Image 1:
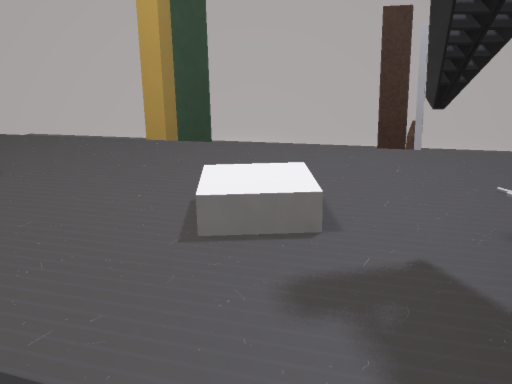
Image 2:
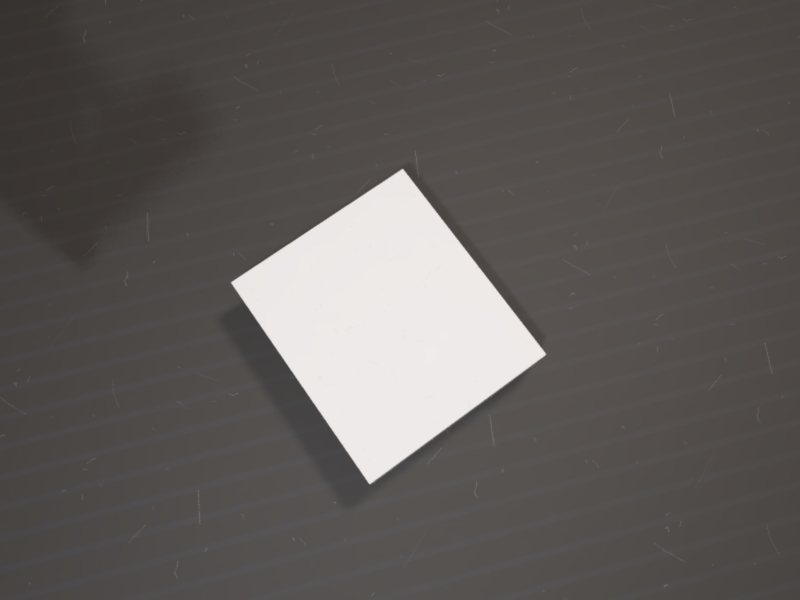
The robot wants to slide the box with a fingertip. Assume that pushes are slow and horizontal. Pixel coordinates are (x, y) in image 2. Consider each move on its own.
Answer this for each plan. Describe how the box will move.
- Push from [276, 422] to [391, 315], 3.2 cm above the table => It slides along with almost no turn.
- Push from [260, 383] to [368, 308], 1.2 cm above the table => It slides, and turns clockwise by about 25° (seen from above).
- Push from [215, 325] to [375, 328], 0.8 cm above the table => It slides, and turns clockwise by about 20° (seen from above).
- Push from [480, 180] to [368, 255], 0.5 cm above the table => It slides, and turns counterclockwise by about 30° (seen from above).
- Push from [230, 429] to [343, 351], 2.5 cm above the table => It slides along with almost no turn.
